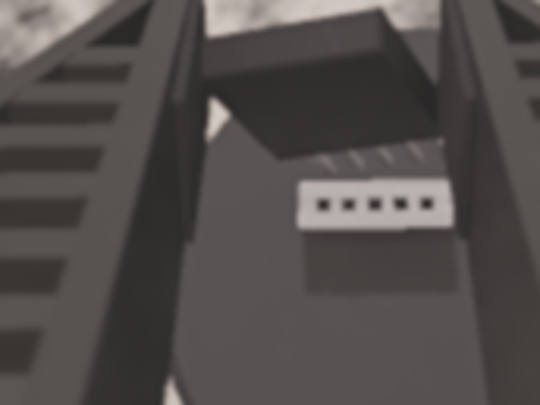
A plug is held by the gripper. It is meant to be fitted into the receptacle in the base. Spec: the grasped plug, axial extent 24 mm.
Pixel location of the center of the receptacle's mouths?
(375, 204)

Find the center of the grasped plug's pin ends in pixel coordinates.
(388, 162)

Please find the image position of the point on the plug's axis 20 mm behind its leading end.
(304, 64)

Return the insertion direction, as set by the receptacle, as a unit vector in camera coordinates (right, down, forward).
[0.07, 0.39, 0.92]

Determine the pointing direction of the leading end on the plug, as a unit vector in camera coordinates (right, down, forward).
[0.33, 0.38, 0.87]

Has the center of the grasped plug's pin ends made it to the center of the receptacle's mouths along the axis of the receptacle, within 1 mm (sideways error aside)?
No

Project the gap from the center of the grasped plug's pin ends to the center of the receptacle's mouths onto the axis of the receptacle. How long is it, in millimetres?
19.9 mm

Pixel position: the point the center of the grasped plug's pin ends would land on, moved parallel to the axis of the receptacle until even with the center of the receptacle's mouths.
(395, 235)

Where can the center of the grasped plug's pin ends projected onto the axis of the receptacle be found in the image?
(364, 127)

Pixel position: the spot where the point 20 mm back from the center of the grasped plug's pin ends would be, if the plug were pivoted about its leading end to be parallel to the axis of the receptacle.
(378, 61)

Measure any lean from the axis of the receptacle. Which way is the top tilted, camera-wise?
Away from the camera.

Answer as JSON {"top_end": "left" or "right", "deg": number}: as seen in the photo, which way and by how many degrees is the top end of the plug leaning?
{"top_end": "left", "deg": 15}

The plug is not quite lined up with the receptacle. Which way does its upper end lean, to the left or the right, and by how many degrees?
To the left, 15°

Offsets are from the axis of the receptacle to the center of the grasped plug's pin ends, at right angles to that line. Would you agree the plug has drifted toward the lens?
Yes

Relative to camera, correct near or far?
Far

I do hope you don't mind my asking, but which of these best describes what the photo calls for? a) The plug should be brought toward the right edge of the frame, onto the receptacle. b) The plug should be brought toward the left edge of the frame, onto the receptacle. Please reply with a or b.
b

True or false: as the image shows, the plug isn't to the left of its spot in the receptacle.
True
